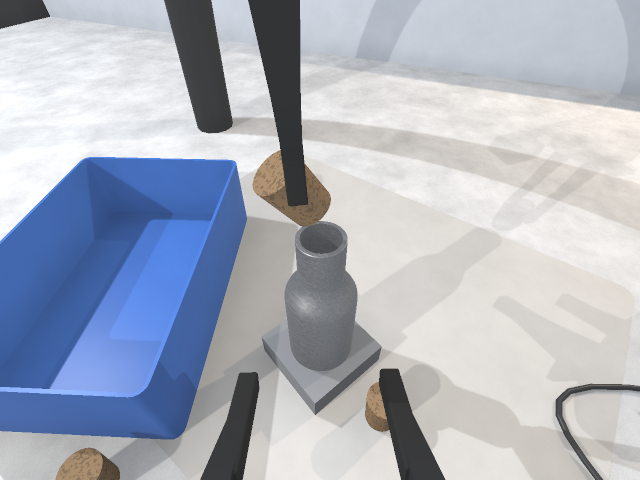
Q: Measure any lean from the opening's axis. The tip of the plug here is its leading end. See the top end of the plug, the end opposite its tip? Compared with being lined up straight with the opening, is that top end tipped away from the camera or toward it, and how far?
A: Toward the camera, 12 degrees.
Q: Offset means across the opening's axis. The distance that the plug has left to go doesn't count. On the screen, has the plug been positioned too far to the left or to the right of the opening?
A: It has been positioned too far to the left.
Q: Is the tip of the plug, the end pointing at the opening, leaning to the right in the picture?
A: Yes
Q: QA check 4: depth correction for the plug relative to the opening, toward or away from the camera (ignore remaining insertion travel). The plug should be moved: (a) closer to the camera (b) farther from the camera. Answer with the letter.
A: b
